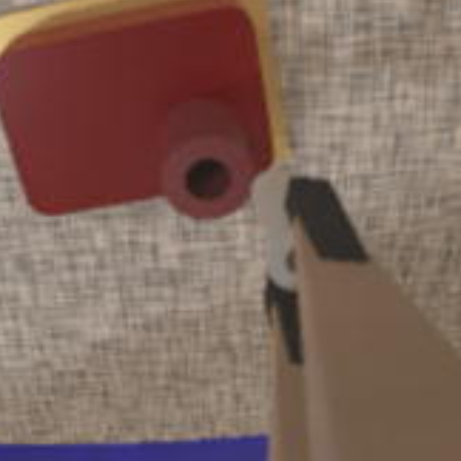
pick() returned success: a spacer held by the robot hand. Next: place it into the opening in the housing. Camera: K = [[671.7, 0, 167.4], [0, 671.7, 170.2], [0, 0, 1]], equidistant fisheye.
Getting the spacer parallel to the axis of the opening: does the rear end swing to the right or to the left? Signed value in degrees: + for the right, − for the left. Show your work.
Tip at [274, 190]
10 mm back along its center line: [282, 208]
If it were straight, that would be at [280, 208]
The difference has a component of 1.8 px to the right
At about 4.0 px/mm, that's 1.8 / 4.0 = 0.4 mm
Its rear end leans asin(0.4 / 10) = 2° that way, so its tip points to the left
Answer: -2
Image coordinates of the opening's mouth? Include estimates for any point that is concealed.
[208, 180]
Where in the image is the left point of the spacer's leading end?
[251, 196]
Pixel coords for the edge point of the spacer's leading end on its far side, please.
[278, 210]
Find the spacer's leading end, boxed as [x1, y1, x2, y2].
[251, 168, 297, 210]
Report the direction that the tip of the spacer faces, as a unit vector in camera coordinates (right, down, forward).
[-0.06, -0.42, 0.90]
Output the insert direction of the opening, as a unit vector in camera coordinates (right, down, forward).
[-0.01, -0.43, 0.90]
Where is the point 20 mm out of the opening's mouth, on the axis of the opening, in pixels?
[213, 216]
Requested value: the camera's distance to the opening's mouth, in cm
18.2 cm
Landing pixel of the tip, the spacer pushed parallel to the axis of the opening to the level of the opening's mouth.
[270, 176]
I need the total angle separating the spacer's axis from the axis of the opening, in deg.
3
